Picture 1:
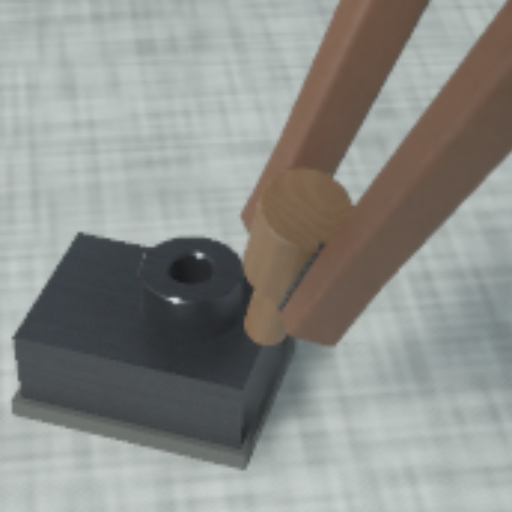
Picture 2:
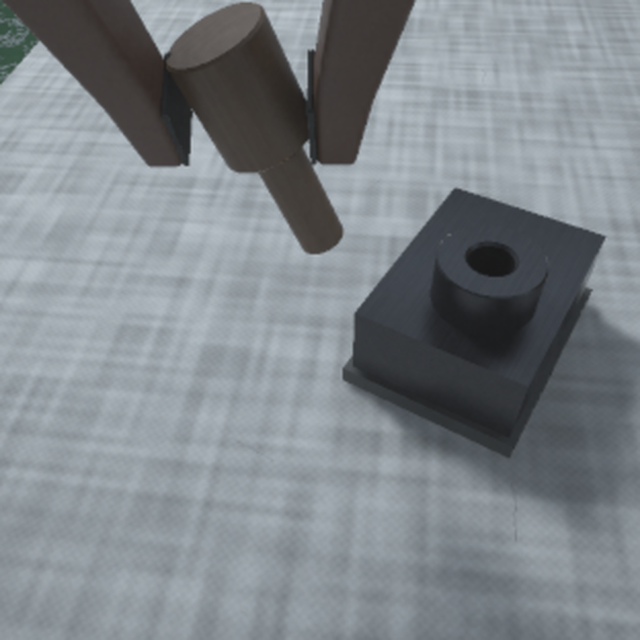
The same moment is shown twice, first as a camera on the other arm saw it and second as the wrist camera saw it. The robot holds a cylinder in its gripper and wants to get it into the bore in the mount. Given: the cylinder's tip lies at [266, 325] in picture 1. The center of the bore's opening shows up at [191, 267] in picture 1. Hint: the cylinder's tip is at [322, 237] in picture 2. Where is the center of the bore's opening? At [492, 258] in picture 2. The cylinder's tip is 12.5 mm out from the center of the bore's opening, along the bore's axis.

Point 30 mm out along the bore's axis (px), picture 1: [191, 154]
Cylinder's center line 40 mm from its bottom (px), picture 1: [304, 217]
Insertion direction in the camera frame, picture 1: [-0.02, 0.66, 0.75]
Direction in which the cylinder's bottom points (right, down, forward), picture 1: [-0.14, 0.35, 0.92]
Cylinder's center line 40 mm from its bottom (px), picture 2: [223, 53]
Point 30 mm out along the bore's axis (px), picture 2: [522, 133]
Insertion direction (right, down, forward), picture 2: [0.03, 0.64, 0.76]
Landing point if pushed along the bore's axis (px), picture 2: [323, 283]
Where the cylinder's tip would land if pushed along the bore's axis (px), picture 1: [263, 370]

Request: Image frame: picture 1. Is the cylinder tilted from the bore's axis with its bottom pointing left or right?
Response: Left

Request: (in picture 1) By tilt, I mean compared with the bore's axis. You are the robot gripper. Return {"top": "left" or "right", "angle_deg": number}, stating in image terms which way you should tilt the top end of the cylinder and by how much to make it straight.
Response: {"top": "left", "angle_deg": 7}

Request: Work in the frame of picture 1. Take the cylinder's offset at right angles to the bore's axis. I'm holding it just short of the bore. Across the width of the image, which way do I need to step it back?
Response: To the left.

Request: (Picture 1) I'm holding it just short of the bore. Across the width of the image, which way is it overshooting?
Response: To the right.

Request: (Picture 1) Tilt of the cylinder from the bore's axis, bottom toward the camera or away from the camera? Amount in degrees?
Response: Away, 20 degrees

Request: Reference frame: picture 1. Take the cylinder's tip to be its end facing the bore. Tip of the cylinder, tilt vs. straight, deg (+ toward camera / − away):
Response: -20°

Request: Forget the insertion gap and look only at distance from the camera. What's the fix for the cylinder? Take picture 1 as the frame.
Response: Move it away from the camera.

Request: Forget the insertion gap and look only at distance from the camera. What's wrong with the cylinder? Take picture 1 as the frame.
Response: Too close to the camera.
